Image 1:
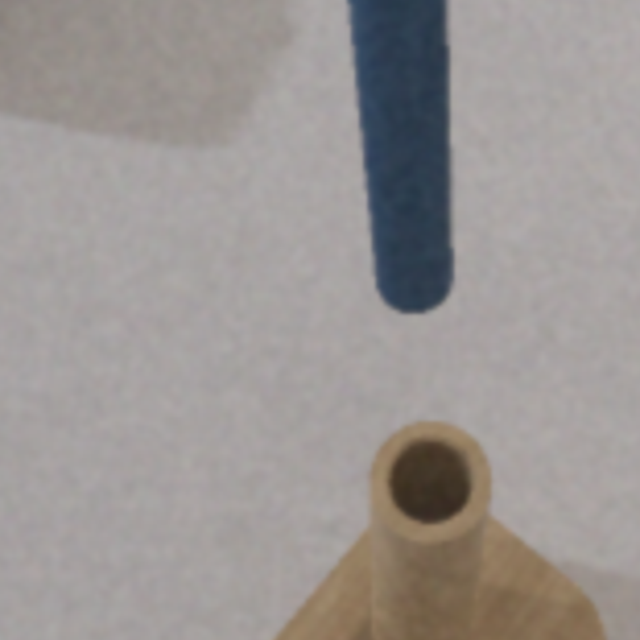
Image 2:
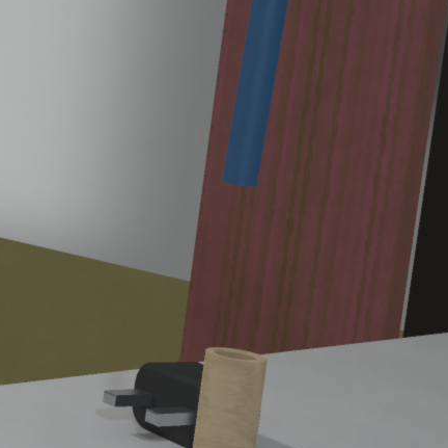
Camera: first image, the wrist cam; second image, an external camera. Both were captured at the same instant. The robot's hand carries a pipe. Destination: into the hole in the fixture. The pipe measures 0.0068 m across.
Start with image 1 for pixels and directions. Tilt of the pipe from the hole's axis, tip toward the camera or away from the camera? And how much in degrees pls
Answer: away, 1 degree
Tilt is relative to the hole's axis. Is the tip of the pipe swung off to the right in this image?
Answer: Yes.
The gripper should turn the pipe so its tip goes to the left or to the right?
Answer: So the tip goes to the left.
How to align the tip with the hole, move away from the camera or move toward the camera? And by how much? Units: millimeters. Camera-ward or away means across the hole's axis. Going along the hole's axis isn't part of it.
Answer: toward, 5.0 mm
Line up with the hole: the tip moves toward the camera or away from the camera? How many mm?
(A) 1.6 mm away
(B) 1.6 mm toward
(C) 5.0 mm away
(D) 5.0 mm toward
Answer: D
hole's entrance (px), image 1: (430, 480)
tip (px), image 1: (414, 277)
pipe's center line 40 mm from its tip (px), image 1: (399, 27)
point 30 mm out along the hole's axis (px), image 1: (438, 354)
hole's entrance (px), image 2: (236, 354)
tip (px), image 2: (239, 183)
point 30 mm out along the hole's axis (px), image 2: (256, 206)
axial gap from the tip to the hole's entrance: 34.2 mm
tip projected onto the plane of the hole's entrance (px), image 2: (216, 355)
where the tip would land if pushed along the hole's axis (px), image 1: (409, 430)
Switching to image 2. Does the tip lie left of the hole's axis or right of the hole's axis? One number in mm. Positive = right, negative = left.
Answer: -3.9
